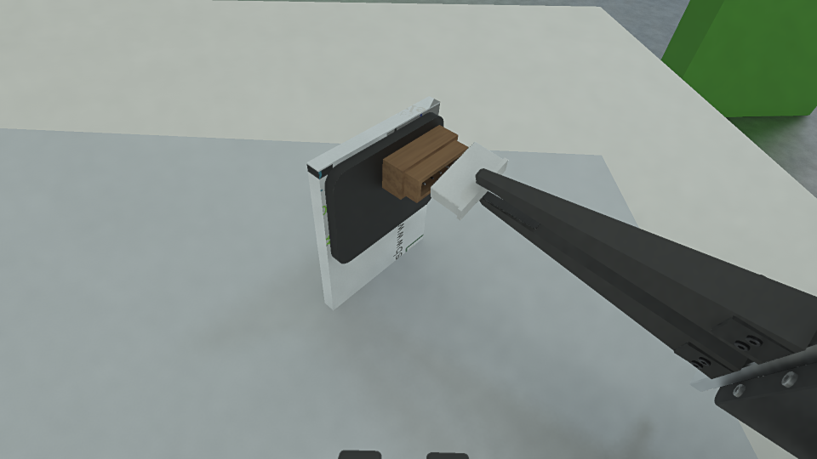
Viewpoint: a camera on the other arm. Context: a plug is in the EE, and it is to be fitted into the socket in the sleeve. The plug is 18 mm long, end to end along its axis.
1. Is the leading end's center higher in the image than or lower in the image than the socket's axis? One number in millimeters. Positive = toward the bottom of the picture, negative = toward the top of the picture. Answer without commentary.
-4.5
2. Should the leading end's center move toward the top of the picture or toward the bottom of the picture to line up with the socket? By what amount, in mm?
Down, 4.5 mm
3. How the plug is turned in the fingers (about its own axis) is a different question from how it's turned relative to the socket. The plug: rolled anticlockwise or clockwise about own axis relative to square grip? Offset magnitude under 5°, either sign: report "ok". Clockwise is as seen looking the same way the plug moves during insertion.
Clockwise
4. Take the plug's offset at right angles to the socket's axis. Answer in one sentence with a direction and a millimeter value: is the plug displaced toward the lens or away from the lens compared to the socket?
It is displaced 4.9 mm toward the lens.
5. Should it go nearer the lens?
No
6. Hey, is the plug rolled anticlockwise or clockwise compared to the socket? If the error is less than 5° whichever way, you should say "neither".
Anticlockwise
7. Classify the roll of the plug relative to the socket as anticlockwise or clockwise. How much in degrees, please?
Anticlockwise, 18°
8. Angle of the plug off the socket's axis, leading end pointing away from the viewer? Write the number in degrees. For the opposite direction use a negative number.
-6
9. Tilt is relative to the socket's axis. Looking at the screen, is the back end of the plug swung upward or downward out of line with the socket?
downward
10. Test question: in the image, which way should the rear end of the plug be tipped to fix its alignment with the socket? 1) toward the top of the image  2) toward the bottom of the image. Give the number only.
1
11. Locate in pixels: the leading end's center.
(452, 168)
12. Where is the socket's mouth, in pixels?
(443, 174)
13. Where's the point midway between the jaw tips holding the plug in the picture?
(479, 185)
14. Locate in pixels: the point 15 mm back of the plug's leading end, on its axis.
(478, 186)
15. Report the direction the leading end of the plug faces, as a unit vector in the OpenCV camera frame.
[-0.75, -0.57, 0.32]
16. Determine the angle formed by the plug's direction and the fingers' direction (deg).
7°
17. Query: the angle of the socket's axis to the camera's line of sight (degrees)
65°
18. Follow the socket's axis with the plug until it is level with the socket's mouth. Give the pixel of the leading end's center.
(444, 163)
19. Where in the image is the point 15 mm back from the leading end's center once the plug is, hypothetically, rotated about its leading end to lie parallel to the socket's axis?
(479, 183)
